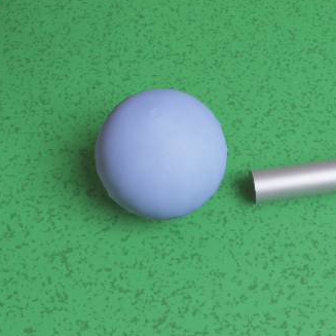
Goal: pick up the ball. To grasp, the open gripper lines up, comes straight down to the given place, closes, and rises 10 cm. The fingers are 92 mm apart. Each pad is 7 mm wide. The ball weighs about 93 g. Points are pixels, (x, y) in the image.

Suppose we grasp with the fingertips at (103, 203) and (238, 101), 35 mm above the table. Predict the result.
It's held firmly, and lifts cleanly.
